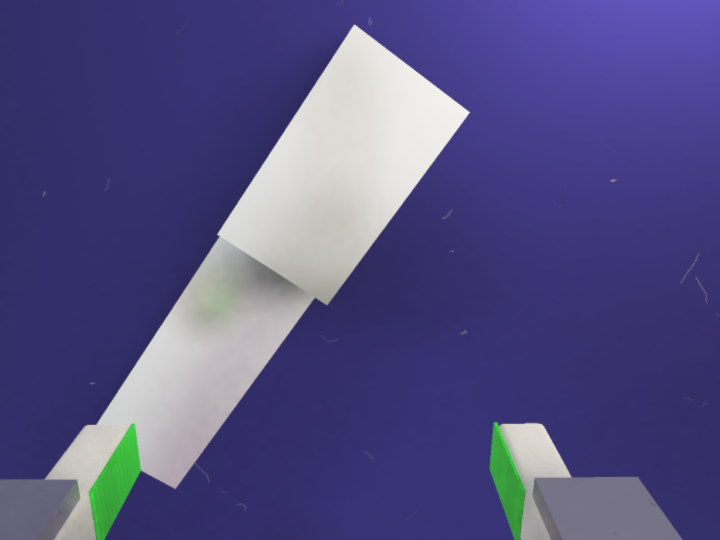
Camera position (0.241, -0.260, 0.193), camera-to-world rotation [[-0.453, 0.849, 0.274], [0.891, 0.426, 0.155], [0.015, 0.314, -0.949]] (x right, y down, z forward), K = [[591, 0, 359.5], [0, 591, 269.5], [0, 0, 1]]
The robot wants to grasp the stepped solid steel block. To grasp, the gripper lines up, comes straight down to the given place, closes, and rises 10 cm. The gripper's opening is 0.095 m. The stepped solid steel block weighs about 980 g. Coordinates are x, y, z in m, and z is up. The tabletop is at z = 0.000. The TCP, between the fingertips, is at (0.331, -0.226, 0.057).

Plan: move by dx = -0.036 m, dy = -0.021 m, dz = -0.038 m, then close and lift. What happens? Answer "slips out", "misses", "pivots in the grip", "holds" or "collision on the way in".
slips out
